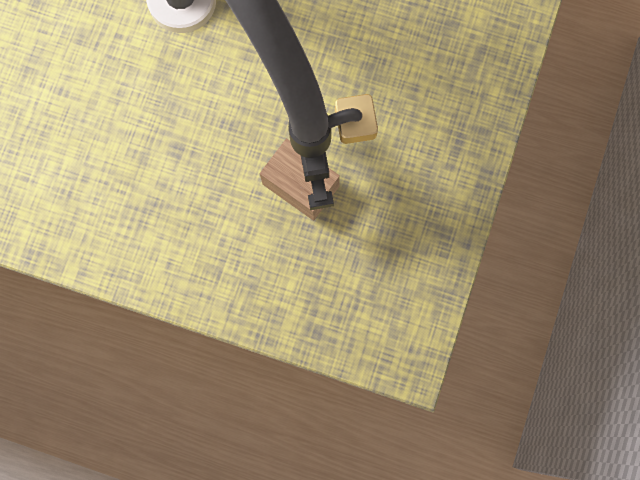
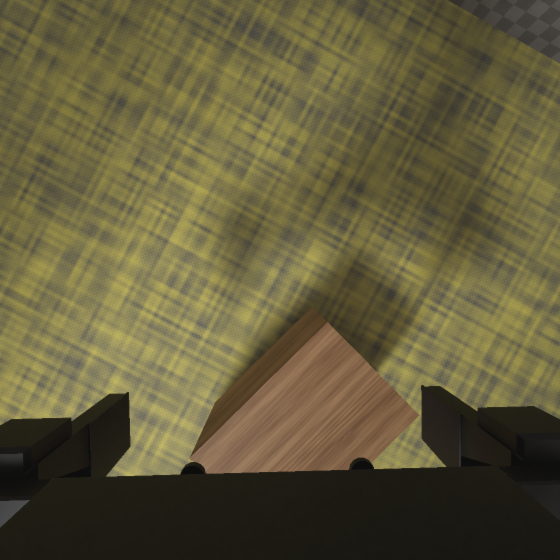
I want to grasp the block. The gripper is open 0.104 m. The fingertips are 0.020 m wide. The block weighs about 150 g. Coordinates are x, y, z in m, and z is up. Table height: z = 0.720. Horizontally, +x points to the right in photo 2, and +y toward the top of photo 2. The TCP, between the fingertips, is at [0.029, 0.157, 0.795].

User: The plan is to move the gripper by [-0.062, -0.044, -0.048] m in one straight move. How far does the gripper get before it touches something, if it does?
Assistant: About 0.036 m

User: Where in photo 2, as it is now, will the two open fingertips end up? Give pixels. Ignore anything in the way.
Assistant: [52, 462] and [256, 456]

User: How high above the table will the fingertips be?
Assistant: 0.027 m

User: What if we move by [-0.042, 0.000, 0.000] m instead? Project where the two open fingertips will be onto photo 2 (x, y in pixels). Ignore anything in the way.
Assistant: [10, 420] and [305, 412]

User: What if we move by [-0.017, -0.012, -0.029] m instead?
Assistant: [121, 416] and [352, 410]

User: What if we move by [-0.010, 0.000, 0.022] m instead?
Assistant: [57, 456] and [422, 446]

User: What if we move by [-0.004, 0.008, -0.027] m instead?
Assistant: [149, 372] and [385, 367]

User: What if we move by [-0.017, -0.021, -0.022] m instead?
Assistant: [113, 443] and [357, 437]

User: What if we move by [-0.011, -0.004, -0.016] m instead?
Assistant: [120, 410] and [375, 404]

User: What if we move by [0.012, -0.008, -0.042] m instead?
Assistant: [194, 394] and [404, 389]

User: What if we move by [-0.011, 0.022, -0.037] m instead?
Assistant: [141, 336] and [361, 332]
